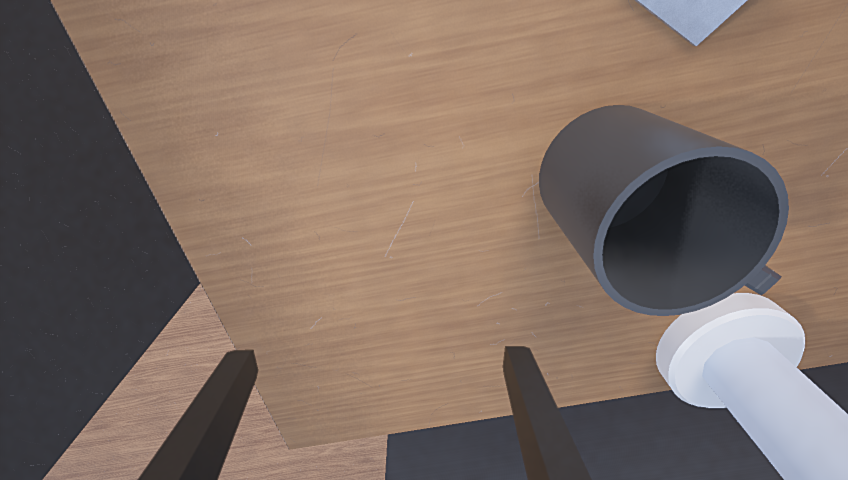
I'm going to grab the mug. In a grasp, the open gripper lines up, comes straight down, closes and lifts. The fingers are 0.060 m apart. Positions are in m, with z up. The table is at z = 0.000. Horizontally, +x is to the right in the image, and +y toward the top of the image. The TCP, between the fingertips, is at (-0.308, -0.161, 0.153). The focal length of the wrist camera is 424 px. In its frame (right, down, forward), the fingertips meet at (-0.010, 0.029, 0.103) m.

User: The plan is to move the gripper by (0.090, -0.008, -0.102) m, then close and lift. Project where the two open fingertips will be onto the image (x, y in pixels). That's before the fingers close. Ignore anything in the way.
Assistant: (523, 213) and (650, 212)

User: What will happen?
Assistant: It's held firmly, and lifts cleanly.

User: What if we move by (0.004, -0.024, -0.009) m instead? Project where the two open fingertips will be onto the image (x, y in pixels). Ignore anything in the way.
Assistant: (296, 400) and (504, 397)

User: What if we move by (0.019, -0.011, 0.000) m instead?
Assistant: (337, 390) and (572, 387)

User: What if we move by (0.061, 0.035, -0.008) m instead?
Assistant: (514, 210) and (779, 208)

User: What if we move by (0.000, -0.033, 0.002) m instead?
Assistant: (275, 457) and (494, 452)
